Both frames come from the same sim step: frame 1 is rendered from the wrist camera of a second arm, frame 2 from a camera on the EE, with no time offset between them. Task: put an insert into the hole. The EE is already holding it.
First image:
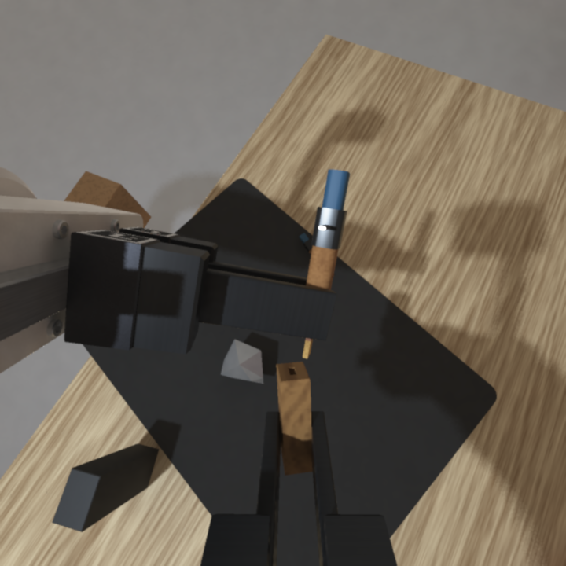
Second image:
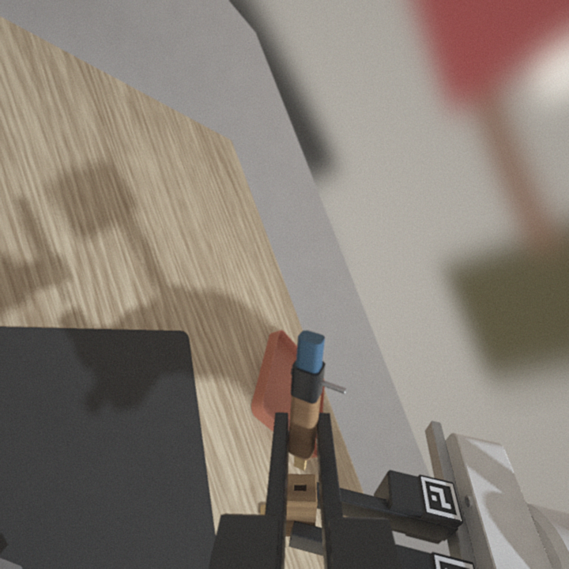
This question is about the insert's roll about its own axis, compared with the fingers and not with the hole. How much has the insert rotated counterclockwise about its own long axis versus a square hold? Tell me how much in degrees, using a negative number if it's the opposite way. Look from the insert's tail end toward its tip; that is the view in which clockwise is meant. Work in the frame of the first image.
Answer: -24

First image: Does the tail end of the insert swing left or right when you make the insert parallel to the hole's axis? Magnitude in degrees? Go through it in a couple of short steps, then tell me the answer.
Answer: Tip at (306, 355)
50 mm back along its center line: (330, 223)
If it were straight, that would be at (302, 222)
The difference has a component of 27.2 px right
At about 2.95 px/mm, that's 27.2 / 2.95 = 9.2 mm
Its tail end leans asin(9.2 / 50) = 11° that way, so its tip points left
Answer: left, 11 degrees

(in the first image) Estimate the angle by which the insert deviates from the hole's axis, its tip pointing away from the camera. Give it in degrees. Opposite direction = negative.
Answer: 2

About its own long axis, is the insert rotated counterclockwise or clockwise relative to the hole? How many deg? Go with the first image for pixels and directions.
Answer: clockwise, 24 degrees

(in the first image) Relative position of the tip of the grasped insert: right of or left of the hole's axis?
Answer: right

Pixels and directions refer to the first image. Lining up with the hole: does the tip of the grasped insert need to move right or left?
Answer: left
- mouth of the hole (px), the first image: (292, 371)
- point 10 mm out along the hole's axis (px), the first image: (291, 346)
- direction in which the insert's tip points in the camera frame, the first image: [-0.14, 0.95, 0.27]
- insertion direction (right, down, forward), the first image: [0.04, 0.97, 0.23]
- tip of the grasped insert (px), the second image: (299, 466)
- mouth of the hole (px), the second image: (300, 487)
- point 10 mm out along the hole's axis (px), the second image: (300, 476)
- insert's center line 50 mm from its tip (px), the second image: (307, 375)
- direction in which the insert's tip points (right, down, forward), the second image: [-0.04, 0.91, 0.42]
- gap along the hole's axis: 5.8 mm
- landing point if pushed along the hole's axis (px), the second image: (299, 473)
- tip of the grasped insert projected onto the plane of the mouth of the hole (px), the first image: (306, 369)

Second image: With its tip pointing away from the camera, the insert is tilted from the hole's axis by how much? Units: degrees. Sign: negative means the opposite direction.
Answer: -10

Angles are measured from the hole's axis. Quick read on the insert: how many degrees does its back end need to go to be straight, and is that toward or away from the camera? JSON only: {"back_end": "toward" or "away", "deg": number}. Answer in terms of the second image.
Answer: {"back_end": "toward", "deg": 10}
